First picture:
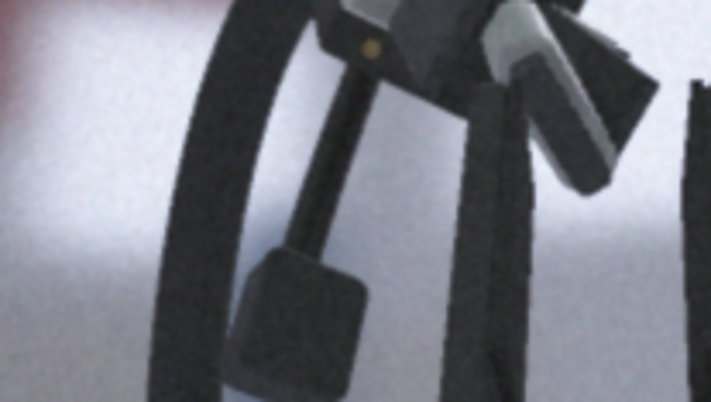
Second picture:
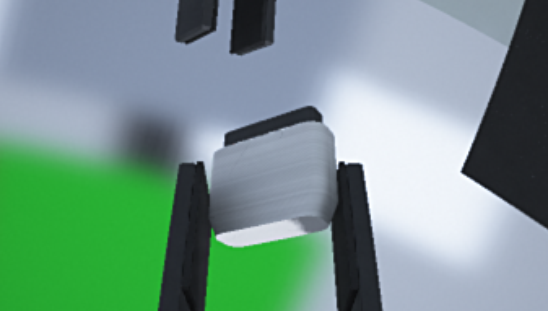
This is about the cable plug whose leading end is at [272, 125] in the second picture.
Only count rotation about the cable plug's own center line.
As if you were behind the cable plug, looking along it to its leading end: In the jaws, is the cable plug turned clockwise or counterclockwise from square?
Counterclockwise
